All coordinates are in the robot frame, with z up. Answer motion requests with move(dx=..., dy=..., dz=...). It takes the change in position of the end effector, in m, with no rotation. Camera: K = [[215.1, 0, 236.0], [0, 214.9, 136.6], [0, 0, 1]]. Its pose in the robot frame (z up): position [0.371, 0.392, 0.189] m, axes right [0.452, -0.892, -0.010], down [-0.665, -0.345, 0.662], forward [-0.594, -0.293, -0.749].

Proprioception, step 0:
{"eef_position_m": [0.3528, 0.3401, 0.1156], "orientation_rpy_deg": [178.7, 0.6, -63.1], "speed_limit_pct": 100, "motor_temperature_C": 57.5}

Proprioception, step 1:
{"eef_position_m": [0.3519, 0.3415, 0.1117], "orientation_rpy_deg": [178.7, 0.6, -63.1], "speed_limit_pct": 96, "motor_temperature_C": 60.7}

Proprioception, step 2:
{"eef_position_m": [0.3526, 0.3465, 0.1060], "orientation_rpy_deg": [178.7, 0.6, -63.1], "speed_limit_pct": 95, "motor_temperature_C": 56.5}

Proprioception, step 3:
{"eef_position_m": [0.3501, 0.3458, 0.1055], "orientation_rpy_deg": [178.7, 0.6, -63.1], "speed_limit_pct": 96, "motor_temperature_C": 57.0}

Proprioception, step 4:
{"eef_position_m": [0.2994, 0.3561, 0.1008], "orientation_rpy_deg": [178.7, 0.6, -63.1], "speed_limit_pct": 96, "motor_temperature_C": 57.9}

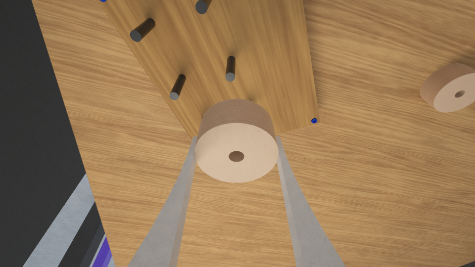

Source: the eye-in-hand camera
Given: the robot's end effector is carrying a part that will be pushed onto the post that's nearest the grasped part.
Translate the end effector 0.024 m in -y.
move(dx=0.0000, dy=-0.0240, dz=0.0000)
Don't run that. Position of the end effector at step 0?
[0.3528, 0.3401, 0.1156]
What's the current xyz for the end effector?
[0.2994, 0.3561, 0.1008]
